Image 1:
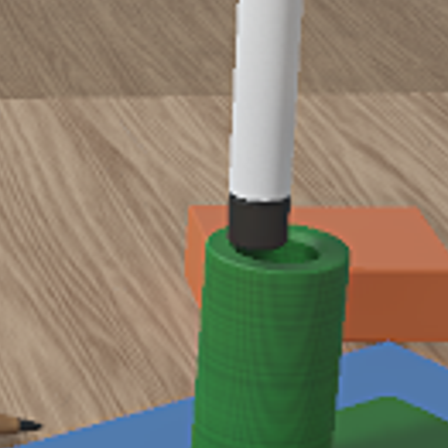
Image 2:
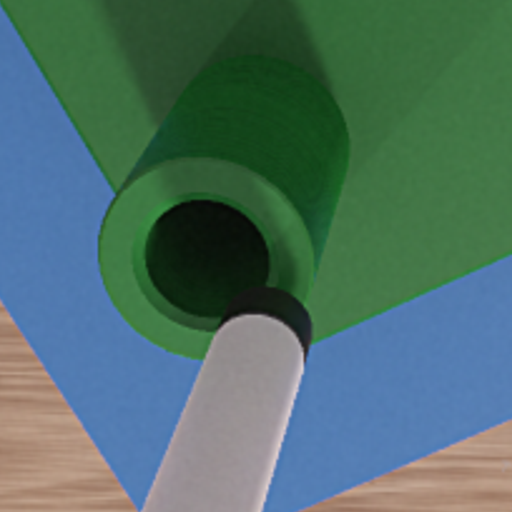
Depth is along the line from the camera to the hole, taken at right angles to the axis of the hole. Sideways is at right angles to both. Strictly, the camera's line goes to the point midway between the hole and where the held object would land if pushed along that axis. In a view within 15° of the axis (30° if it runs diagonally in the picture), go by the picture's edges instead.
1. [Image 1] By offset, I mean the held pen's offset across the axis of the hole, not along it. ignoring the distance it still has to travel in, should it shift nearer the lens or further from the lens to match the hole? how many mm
further from the lens, 8.8 mm
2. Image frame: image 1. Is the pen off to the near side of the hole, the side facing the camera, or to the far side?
near
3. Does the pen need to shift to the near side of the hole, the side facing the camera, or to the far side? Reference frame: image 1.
far
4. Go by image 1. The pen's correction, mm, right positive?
3.6 mm
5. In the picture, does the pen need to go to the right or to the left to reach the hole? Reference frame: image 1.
It needs to go to the right.
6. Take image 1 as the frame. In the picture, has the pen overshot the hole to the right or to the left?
It has overshot to the left.
